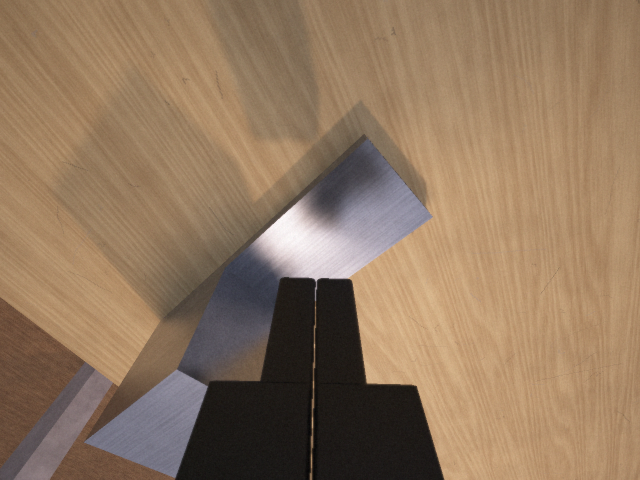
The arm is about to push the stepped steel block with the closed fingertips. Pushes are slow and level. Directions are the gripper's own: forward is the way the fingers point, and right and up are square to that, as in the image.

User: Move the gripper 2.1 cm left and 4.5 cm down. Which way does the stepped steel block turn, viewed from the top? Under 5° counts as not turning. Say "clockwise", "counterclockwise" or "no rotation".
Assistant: clockwise

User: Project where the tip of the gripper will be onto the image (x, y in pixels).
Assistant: (267, 370)

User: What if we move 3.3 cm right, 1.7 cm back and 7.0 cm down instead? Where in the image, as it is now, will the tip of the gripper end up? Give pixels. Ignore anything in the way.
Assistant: (387, 443)

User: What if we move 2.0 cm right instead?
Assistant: (368, 295)
